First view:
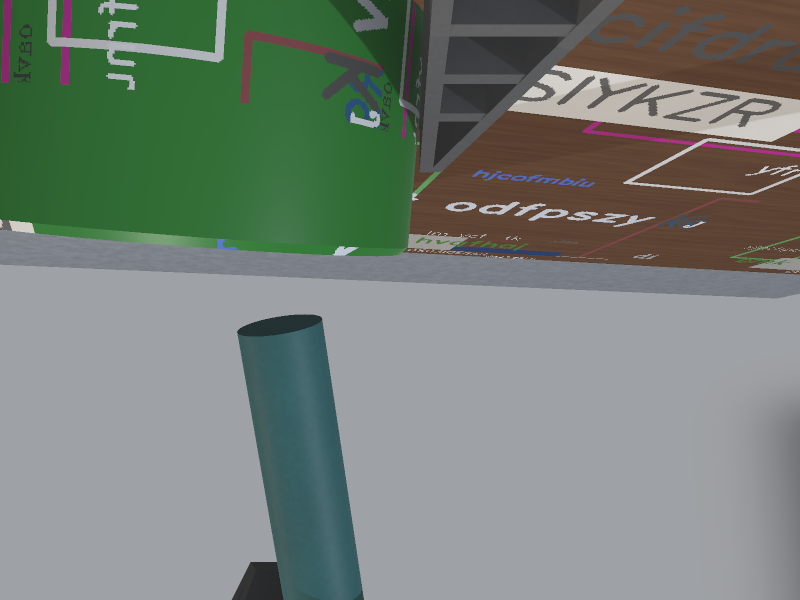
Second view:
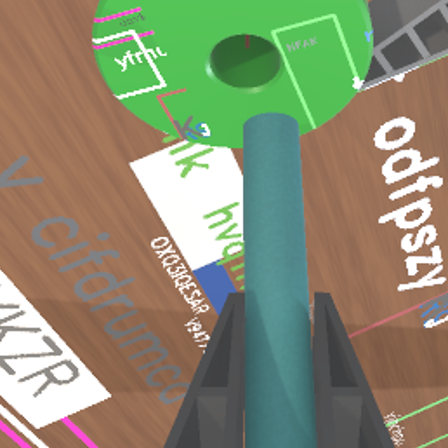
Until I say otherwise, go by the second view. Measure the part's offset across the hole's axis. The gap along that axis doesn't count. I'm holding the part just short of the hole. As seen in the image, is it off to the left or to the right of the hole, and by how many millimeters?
To the right, 5.7 mm

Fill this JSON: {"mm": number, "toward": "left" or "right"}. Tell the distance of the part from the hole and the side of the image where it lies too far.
{"mm": 5.7, "toward": "right"}

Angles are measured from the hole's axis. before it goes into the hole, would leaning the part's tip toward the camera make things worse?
yes

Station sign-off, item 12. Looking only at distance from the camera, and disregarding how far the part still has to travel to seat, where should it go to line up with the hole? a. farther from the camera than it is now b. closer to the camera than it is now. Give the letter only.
b
